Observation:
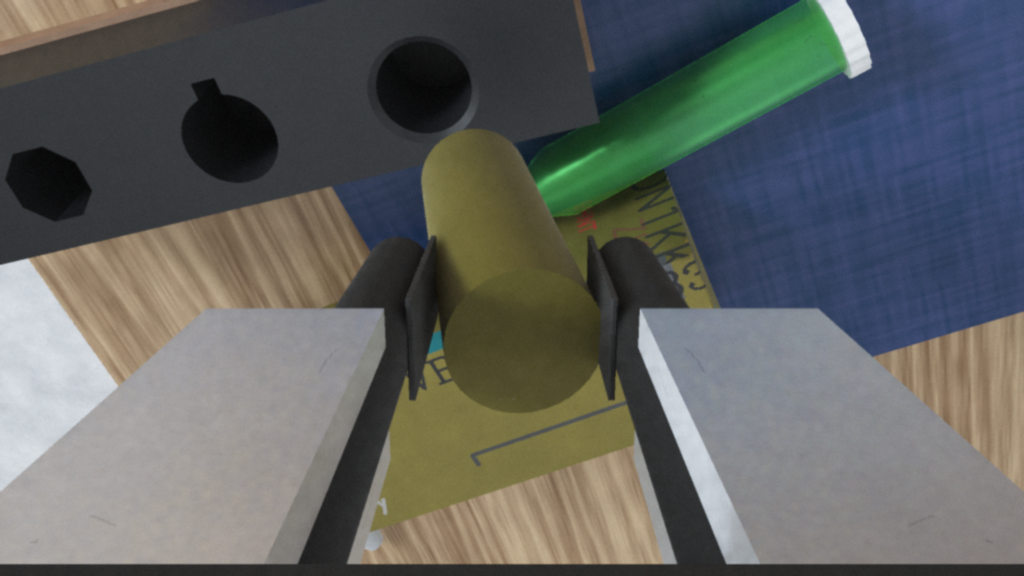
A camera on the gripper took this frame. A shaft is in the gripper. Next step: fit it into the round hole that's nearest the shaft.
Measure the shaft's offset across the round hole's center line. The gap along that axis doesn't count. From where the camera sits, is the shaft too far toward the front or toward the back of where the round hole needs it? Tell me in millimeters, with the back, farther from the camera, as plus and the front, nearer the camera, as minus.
+5.9 mm
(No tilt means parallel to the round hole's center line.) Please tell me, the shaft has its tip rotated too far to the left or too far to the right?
Too far to the left.
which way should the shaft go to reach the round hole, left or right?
left
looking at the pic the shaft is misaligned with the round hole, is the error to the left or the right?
to the right
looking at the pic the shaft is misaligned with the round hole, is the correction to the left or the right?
to the left
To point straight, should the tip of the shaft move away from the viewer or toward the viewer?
toward
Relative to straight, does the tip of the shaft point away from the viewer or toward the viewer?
away
